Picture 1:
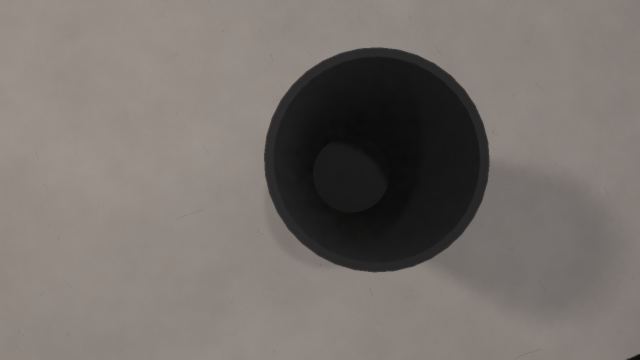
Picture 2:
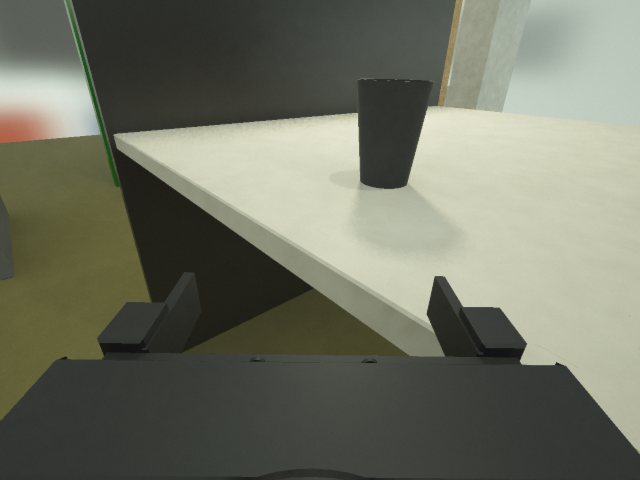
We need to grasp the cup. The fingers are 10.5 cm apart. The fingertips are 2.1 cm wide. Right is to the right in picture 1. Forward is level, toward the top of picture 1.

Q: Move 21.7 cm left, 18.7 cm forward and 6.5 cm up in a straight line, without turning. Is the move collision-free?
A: No
